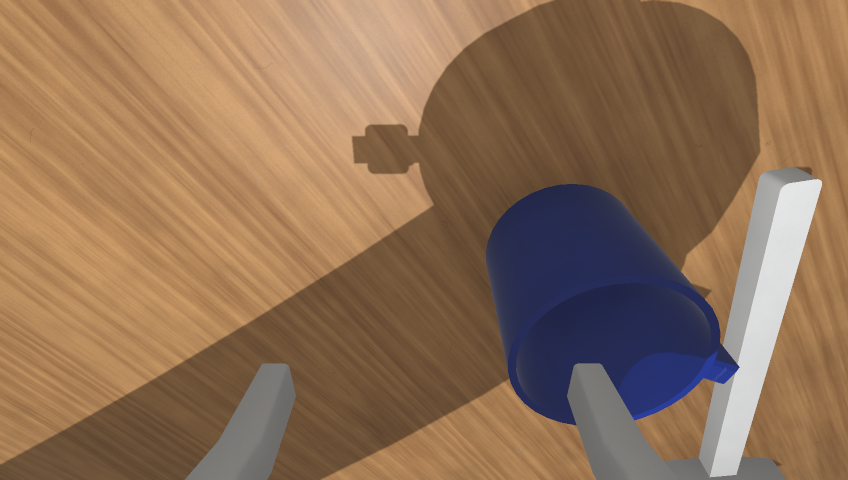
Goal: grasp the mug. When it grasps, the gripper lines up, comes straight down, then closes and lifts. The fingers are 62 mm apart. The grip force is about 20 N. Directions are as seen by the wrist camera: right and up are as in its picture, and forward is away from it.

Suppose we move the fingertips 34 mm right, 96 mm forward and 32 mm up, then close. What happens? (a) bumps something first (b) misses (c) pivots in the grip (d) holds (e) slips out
a
